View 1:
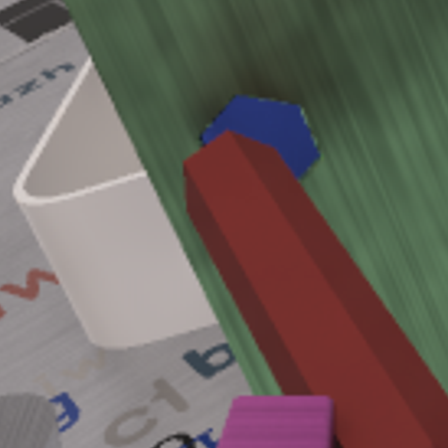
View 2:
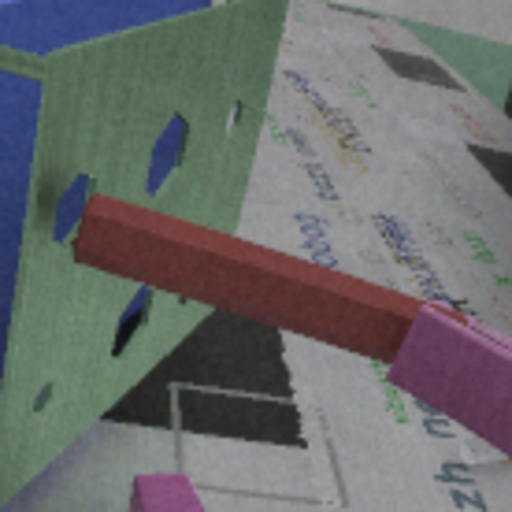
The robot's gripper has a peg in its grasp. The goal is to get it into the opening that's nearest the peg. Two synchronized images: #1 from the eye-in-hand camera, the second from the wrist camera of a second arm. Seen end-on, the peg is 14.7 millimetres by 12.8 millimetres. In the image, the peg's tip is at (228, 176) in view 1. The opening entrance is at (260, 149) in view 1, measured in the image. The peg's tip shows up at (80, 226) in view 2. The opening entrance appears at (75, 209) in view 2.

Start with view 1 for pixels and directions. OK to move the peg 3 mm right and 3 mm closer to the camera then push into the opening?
No. Swing the peg's rear end 19° left and 7° farther from the camera, pivoting on its tip. Turn it 20° counterclockwise, as seen from its rear end. Then make that move, and slide it straight in.
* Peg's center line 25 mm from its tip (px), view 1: (276, 255)
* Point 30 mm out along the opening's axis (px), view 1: (238, 256)
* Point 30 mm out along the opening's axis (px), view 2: (206, 263)
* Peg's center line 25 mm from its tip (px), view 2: (199, 264)
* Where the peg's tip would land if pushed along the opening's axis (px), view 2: (63, 219)
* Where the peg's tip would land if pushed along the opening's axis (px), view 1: (231, 163)
